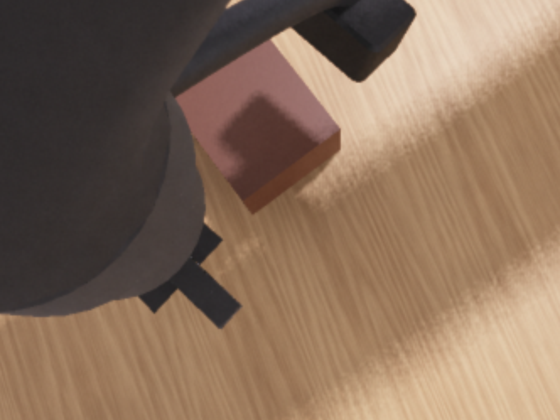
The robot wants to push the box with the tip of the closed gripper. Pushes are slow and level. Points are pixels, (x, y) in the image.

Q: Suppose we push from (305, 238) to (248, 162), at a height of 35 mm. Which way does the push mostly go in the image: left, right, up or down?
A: up

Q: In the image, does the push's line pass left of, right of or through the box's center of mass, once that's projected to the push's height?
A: Left of it

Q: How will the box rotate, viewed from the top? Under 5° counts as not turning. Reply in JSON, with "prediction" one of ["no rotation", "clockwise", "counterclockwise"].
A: {"prediction": "clockwise"}
